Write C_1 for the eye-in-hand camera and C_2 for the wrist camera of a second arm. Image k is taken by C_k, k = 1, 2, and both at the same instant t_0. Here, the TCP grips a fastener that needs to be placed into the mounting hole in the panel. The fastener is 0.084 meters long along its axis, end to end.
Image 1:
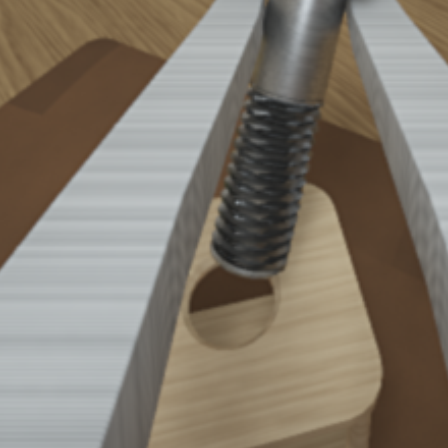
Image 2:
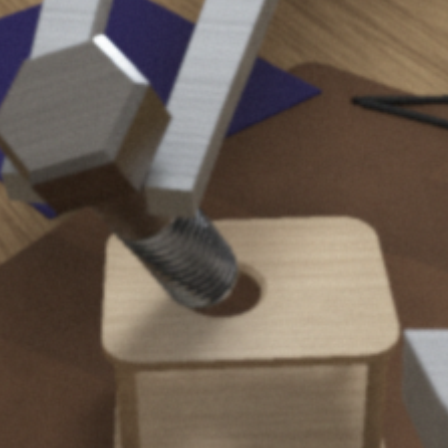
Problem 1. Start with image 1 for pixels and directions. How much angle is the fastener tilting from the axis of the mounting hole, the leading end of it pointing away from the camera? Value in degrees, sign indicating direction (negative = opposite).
-26
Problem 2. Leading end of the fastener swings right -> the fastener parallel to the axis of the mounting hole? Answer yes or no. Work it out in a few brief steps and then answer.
Leading end at (247, 256)
50 mm back along its center line: (295, 52)
If it were straight, that would be at (237, 97)
The difference has a component of 67.4 px right
At about 4.39 px/mm, that's 67.4 / 4.39 = 15.4 mm
Its top leans asin(15.4 / 50) = 18° that way, so its leading end points left
Answer: yes
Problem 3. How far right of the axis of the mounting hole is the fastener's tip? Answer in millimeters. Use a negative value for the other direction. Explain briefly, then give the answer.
Leading end at (247, 256), mounting hole at (231, 295)
Gap along the axis ≈ 7.4 mm
Pushed straight in, it lands at (248, 275)
Its miss has a component of 18.9 px right
Scale that way ≈ 4.17 px/mm
Offset = 18.9 / 4.17 = 4.5 mm
Answer: 4.5
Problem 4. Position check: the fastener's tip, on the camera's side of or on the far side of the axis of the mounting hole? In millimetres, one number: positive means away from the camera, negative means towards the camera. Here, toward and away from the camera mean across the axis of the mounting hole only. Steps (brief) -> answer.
Image 1: leading end at (247, 256), mounting hole at (231, 295)
Image 2: leading end at (203, 275), mounting hole at (221, 287)
Let g be the gap along the axis, d the offset away from image 1's camera, and s the offset to the right in image 1
s ≈ 4.5 mm
In image 1 it looks 7.3 mm out along the axis: 0.53 g + 0.85 d - 0.02 s = 7.3
In image 2 it looks 3.3 mm out along the axis: 0.78 g - 0.63 d + 0.01 s = 3.3
Solving: g = 7.4 mm, d = 4.1 mm
Answer: 4.1
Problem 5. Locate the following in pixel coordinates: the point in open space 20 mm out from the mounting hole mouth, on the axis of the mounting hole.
(226, 240)
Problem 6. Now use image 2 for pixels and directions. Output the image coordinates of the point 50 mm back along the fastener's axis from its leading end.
(127, 183)
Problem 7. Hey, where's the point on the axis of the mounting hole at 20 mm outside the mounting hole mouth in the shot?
(220, 225)
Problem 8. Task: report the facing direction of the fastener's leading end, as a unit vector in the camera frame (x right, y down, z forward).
[0.34, 0.49, 0.80]
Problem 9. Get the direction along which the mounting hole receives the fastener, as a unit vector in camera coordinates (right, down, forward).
[0.03, 0.84, 0.54]
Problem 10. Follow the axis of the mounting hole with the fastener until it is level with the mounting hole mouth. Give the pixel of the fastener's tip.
(203, 297)
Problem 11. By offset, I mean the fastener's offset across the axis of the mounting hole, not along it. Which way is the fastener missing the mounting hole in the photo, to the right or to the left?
It's missing it to the left.
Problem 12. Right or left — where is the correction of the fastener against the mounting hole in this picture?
Right
